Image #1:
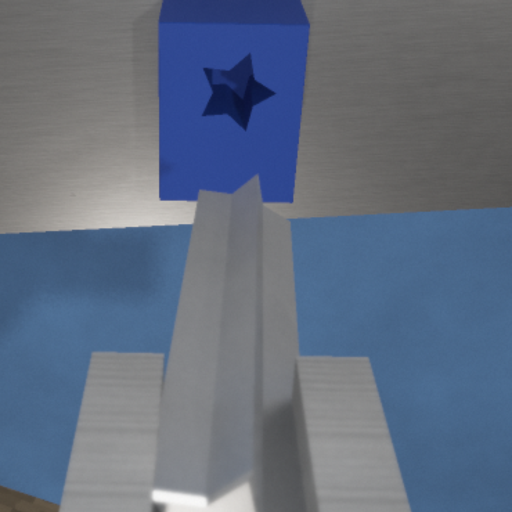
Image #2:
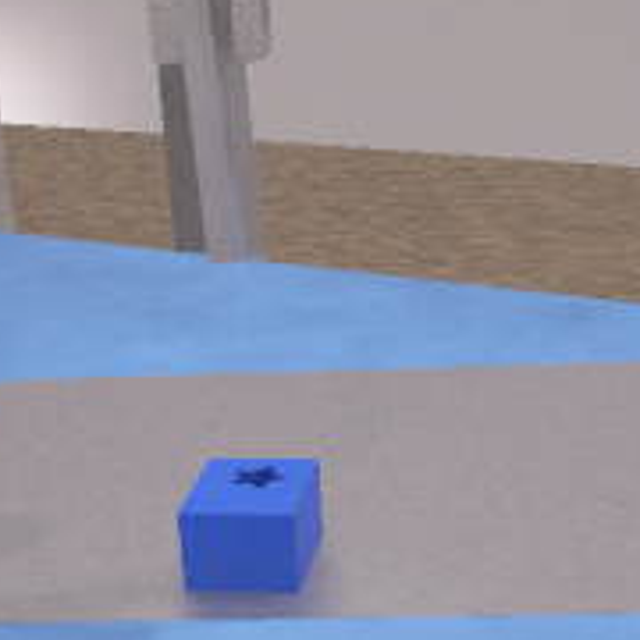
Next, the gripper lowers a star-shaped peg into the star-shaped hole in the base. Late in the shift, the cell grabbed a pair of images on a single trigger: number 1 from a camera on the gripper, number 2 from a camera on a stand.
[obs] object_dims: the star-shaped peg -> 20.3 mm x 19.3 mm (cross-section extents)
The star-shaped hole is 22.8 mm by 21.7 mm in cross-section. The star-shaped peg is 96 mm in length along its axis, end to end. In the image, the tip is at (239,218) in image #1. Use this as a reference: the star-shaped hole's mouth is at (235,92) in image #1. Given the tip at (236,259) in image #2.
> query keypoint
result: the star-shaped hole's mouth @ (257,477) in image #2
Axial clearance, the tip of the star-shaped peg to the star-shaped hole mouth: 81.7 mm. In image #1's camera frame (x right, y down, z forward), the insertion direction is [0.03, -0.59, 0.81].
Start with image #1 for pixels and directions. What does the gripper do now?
Swing the star-shaped peg's rear end 2.8° right and 3.5° farther from the camera, pivoting on its tip. Shift the star-shaped peg 1.1 mm right and 0.7 mm closer to the camera. Then slide it straight in.
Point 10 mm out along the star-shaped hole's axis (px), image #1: (236,104)
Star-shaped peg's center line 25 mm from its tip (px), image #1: (236,270)
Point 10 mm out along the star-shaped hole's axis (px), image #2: (255,451)
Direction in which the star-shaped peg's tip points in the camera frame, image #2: [0.11, 0.92, 0.37]
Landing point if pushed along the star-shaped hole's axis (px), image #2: (254,478)
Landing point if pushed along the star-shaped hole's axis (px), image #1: (231,95)
